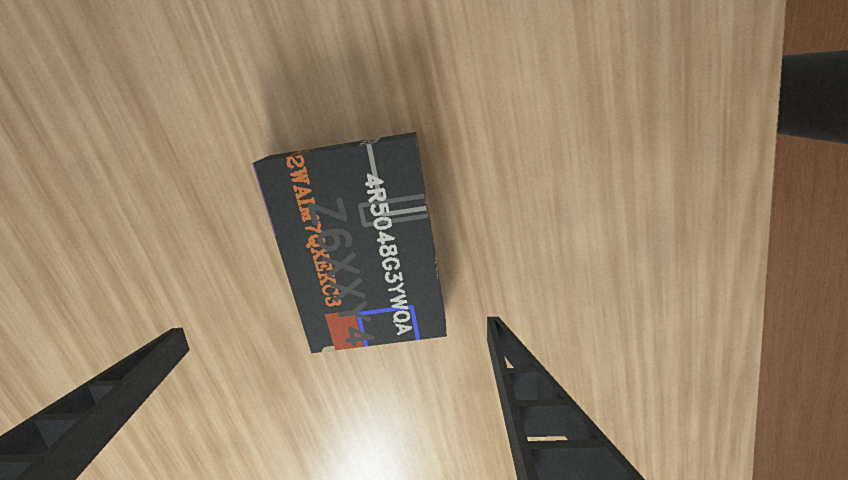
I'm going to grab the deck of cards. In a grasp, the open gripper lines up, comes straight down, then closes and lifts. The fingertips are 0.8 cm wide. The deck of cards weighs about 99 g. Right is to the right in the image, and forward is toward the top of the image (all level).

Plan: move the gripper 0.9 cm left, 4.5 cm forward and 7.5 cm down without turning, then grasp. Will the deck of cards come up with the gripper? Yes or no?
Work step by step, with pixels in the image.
Open fingertips: [242, 144] and [447, 134]
Their height above the table: 1.2 cm
Way in: clear.
The fingers overlap it by 0.7 cm from their tips.
They only catch its edge, so the first finger pushes it aside.
Answer: No

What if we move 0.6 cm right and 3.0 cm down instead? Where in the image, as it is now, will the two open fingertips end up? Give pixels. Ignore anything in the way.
[248, 290] and [491, 280]

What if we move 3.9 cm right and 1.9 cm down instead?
[335, 306] and [599, 296]

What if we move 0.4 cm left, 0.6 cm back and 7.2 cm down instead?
[267, 258] and [455, 250]
